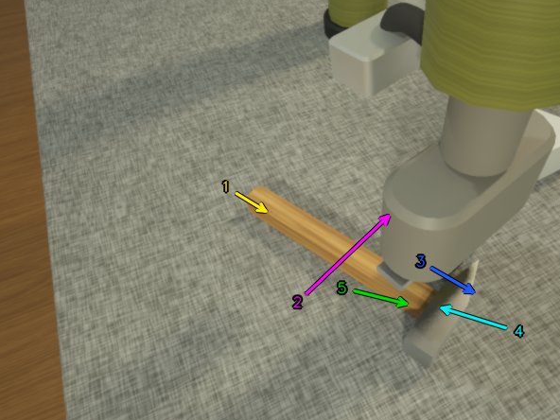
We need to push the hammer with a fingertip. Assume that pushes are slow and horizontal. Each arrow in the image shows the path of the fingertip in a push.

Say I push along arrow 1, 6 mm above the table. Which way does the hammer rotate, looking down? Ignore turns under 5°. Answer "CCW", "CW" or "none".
none
